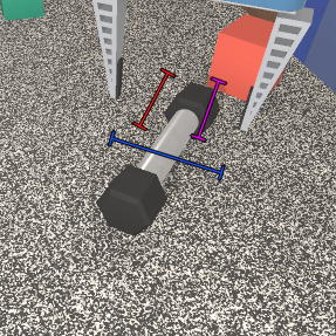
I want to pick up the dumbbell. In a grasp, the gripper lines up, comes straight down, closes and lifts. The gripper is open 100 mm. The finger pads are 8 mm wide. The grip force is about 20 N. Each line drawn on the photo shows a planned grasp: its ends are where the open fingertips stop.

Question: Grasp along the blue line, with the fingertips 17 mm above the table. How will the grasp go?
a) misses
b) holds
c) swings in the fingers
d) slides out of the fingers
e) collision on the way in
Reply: b
